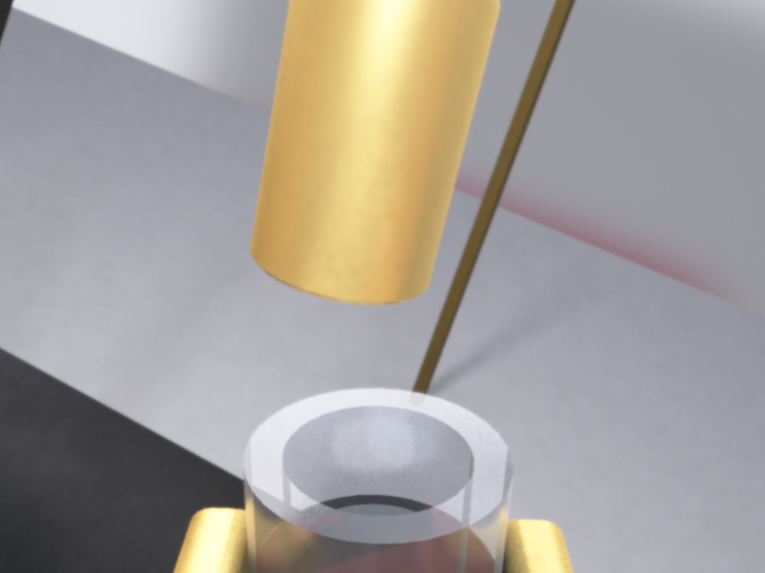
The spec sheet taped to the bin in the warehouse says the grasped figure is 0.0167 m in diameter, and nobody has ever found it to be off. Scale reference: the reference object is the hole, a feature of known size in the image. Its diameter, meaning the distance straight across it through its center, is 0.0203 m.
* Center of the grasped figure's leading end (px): (339, 268)
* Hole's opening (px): (378, 455)
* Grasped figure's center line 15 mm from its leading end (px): (373, 106)
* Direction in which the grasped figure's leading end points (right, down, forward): [-0.20, 0.88, 0.42]
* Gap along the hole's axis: 22 mm
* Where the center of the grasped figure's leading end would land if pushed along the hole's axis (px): (338, 467)
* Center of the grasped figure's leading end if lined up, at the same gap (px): (384, 259)
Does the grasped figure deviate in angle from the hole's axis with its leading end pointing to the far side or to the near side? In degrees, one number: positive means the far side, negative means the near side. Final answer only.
-2
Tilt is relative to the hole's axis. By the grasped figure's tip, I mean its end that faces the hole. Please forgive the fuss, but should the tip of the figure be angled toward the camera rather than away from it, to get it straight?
No
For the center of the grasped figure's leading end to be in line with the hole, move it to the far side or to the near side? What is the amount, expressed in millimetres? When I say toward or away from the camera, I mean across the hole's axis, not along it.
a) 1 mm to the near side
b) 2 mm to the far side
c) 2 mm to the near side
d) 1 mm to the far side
b
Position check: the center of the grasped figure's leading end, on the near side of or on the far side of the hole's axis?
Near side
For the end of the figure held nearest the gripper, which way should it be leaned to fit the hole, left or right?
left
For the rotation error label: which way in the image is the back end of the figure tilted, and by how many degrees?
Right, 11°
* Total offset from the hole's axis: 5 mm
